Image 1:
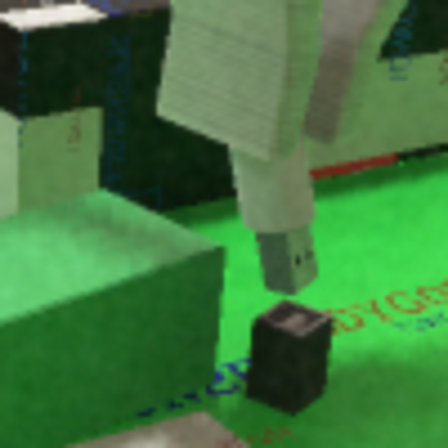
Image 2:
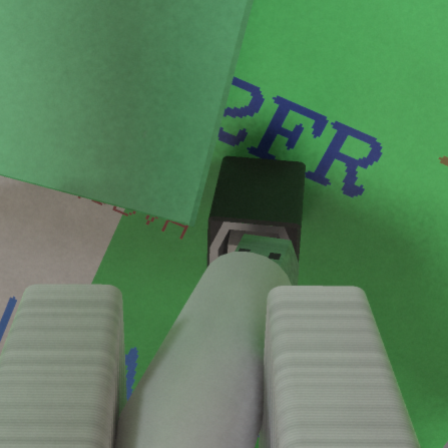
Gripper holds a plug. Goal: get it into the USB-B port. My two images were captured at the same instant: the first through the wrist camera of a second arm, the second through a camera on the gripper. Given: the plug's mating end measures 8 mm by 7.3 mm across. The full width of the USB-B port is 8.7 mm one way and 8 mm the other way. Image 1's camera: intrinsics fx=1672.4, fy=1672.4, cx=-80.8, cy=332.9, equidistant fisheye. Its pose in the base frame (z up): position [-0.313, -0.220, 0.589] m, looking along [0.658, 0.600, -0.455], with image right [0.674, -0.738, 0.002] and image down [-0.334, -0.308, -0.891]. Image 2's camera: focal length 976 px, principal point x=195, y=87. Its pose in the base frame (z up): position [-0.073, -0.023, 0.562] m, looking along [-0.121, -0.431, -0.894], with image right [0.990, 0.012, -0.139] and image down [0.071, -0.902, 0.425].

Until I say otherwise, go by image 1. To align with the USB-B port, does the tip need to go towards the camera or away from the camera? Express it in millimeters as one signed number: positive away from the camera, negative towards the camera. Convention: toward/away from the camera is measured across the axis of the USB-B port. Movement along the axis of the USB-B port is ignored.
-2.8
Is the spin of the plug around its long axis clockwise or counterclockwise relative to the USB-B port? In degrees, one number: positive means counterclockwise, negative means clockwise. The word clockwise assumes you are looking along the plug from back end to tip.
+0.4
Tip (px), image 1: x=290, y=285
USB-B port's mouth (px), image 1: x=294, y=316
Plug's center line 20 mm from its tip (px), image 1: x=272, y=179
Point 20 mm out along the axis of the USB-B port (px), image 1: x=305, y=211
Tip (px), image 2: x=265, y=264
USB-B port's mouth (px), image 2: x=252, y=258
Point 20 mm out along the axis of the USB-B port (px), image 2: x=236, y=367
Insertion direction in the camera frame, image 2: [0.14, -0.43, 0.89]
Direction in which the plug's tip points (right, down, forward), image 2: [0.24, -0.21, 0.95]
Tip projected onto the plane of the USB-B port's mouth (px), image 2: x=268, y=242
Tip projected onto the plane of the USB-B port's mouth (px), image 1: x=287, y=308
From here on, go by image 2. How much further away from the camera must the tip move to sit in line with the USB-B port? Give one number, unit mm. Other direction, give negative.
+2.6
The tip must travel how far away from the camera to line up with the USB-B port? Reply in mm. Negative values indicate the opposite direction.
+2.6
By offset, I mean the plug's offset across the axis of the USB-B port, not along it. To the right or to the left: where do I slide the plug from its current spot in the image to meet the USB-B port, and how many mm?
To the left, 1.7 mm
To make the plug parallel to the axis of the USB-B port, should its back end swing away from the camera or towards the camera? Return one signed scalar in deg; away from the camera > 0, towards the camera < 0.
+12.1
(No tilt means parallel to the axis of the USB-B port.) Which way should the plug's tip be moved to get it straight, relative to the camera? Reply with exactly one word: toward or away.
toward
